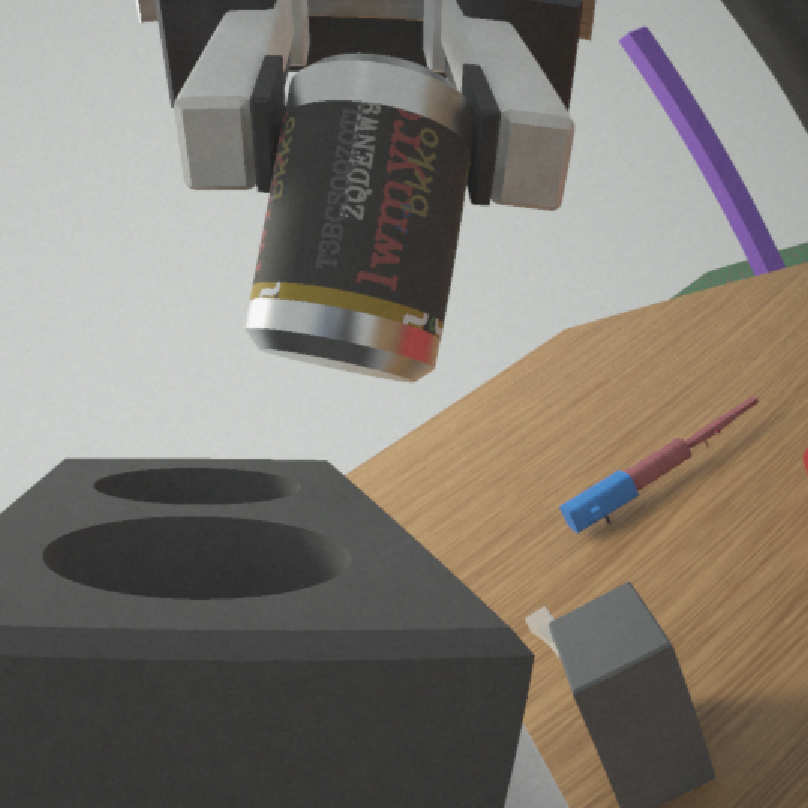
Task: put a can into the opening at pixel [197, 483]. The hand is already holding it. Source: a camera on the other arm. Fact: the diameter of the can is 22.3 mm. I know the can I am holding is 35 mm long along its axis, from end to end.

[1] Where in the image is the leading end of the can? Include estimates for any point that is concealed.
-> (336, 365)
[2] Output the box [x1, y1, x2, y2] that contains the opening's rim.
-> [93, 467, 300, 504]
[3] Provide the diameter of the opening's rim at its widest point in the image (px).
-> 207 px
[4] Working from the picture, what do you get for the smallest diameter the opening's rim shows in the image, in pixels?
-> 37 px
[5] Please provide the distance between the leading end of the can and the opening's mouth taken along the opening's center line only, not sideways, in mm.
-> 15.4 mm
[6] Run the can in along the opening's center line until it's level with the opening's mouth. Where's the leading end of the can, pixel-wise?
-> (332, 496)
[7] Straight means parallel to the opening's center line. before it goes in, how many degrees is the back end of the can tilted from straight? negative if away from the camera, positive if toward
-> -3.0°
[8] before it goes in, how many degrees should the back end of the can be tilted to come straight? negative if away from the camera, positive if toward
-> +3.0°
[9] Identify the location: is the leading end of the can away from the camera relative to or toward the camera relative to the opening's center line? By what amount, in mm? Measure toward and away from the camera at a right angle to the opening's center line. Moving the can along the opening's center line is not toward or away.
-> Toward, 6.2 mm
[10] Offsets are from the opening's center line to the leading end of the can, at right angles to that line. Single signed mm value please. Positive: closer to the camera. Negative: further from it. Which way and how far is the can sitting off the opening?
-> 6.2
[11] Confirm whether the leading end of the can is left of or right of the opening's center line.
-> Right
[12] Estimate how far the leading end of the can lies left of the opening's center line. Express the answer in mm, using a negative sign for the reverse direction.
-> -16.6
